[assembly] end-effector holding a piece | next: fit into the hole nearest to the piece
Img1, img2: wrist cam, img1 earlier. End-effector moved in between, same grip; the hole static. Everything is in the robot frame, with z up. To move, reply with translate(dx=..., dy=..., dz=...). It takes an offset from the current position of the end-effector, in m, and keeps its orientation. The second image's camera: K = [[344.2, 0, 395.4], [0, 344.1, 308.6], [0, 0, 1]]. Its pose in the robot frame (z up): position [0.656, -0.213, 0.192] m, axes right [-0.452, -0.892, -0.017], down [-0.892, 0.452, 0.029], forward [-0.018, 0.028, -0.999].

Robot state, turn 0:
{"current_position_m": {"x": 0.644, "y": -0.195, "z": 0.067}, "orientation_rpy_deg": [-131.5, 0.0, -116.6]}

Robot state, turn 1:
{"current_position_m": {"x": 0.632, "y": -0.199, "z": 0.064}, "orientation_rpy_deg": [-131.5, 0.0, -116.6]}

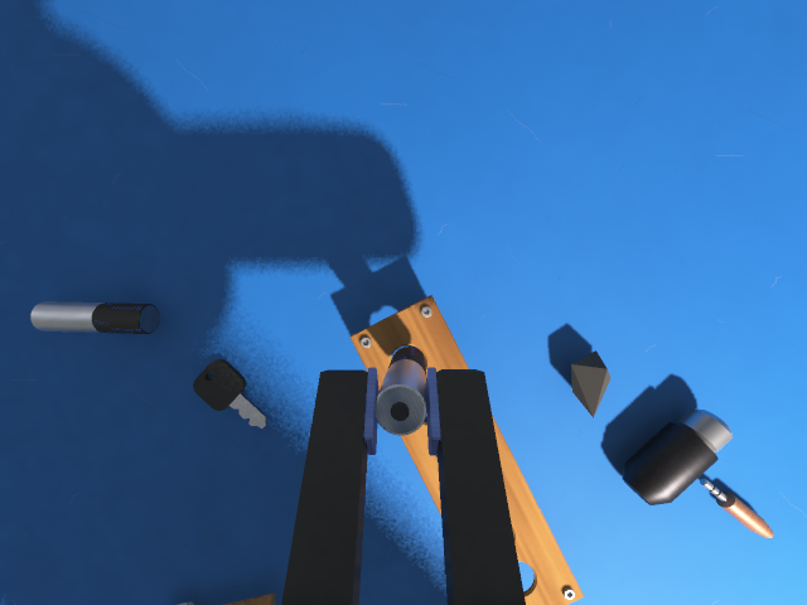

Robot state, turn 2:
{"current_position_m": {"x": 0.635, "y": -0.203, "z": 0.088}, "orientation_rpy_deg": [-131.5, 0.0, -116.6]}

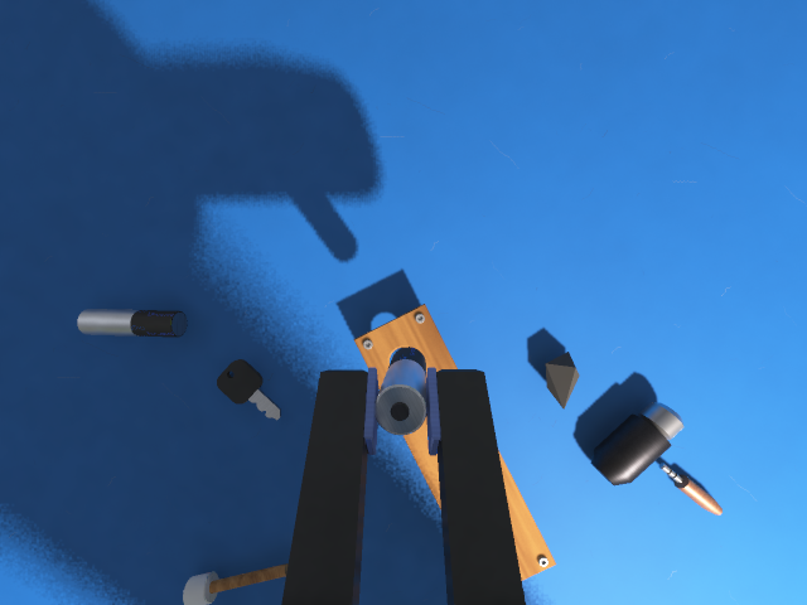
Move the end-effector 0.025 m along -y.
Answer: translate(dx=0.000, dy=-0.025, dz=0.000)
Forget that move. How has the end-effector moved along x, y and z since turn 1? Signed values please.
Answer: {"x": 0.003, "y": -0.004, "z": 0.024}
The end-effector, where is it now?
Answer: {"x": 0.635, "y": -0.203, "z": 0.088}
